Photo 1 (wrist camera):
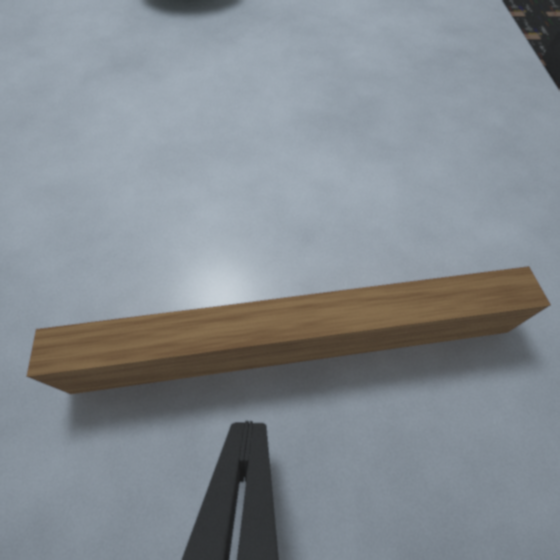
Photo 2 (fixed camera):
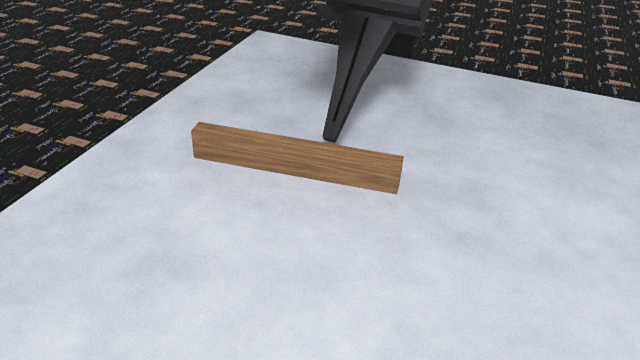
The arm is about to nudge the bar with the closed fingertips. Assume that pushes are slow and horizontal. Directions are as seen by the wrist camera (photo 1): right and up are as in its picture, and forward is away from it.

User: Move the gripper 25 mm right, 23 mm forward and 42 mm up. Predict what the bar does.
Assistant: It slides along with almost no turn.

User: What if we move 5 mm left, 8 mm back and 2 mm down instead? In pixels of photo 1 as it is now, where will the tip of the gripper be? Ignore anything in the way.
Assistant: (231, 446)

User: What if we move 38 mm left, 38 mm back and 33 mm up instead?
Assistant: (72, 356)
